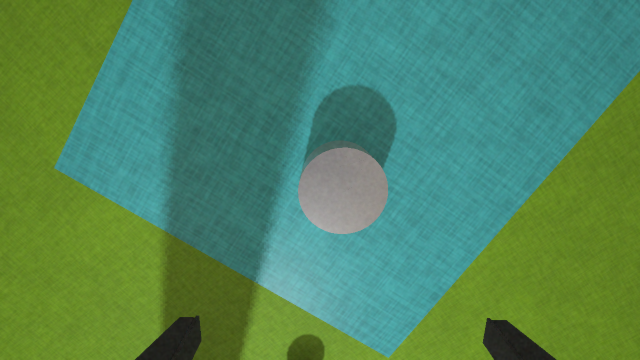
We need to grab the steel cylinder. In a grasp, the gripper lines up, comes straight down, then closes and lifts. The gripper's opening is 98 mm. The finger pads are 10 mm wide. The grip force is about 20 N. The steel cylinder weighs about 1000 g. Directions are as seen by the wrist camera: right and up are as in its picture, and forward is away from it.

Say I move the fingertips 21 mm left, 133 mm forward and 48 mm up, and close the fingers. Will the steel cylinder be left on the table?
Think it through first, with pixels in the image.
Open fingertips: [240, 183] and [366, 184]
Their height above the table: 19 mm
Way in: a finger hits the steel cylinder at [371, 185].
Answer: Yes.
